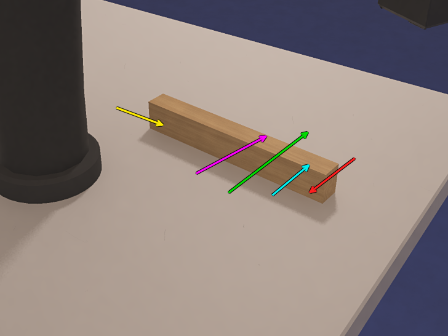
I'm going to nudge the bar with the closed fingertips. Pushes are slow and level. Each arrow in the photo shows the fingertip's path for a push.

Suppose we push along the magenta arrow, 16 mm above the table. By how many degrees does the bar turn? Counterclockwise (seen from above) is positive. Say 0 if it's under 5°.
24
